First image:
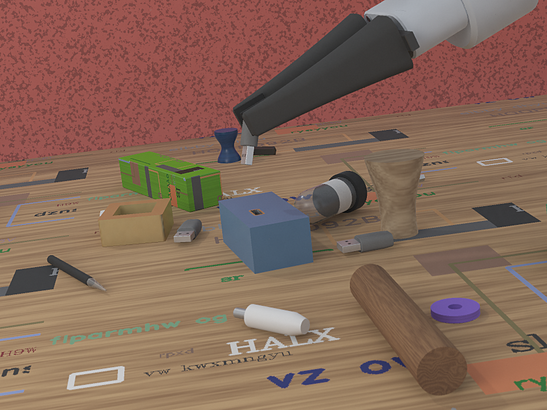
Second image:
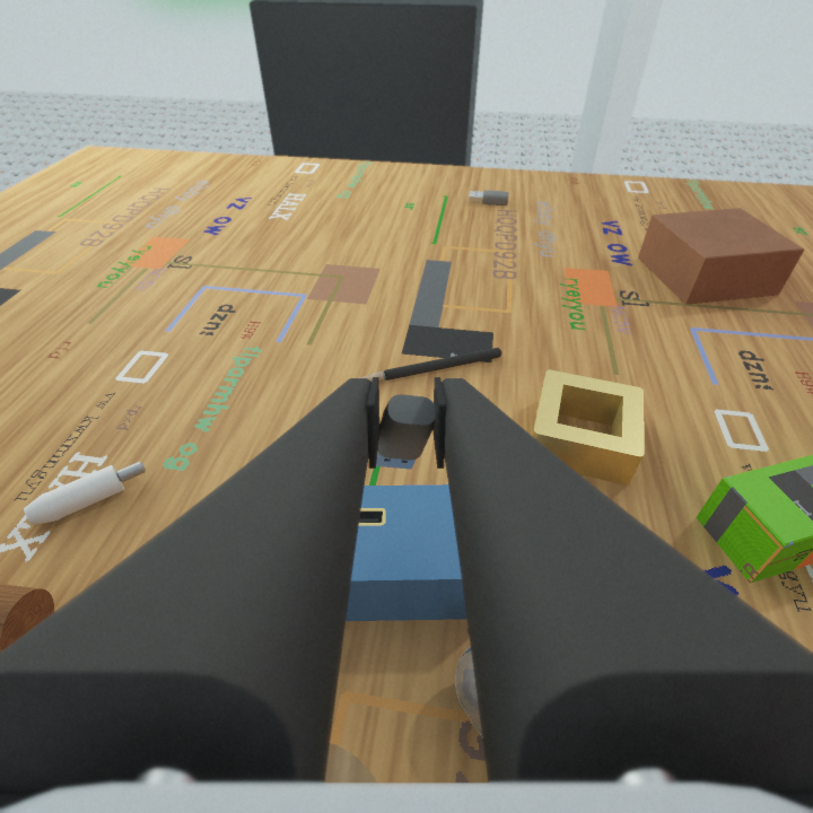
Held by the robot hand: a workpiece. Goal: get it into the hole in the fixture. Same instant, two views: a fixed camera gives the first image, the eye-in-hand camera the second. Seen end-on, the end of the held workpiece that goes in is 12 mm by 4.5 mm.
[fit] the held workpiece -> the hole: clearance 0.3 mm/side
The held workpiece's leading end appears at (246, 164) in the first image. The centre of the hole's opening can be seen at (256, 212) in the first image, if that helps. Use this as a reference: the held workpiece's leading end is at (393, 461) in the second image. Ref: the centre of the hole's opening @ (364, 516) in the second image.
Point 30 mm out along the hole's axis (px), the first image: (251, 166)
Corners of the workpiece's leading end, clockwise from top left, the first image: (240, 164), (245, 164), (252, 165), (247, 165)
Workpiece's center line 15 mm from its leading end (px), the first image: (249, 141)
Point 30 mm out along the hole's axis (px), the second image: (359, 461)
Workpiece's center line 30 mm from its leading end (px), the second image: (409, 416)
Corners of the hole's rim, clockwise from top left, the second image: (347, 511), (382, 510), (382, 522), (346, 523)
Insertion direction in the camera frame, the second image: [0.00, 0.72, 0.69]
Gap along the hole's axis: 29.2 mm
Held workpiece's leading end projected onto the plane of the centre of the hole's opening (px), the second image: (394, 515)
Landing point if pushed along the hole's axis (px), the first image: (251, 208)
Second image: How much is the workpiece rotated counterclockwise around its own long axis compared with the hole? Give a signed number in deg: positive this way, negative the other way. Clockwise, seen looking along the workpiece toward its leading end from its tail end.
-1
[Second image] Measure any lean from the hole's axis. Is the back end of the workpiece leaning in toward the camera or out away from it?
toward
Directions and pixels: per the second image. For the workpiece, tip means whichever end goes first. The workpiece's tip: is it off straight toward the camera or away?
Away, by 17°.
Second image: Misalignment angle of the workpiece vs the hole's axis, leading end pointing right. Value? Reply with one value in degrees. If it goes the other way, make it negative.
-8
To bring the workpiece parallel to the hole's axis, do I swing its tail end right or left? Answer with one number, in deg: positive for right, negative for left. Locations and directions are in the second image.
-8
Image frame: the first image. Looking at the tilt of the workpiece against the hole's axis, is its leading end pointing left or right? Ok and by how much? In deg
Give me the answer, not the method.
Left, 13°
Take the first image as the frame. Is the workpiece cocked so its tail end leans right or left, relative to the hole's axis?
Right
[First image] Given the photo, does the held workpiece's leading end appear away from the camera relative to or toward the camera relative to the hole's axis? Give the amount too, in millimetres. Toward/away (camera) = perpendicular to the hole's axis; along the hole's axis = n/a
Away, 10.1 mm
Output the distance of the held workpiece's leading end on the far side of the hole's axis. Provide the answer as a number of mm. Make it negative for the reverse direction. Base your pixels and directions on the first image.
10.1
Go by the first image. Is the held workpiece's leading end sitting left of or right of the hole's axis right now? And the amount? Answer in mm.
Left, 3.3 mm
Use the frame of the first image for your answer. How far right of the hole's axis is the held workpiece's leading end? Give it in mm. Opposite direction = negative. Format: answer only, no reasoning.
-3.3
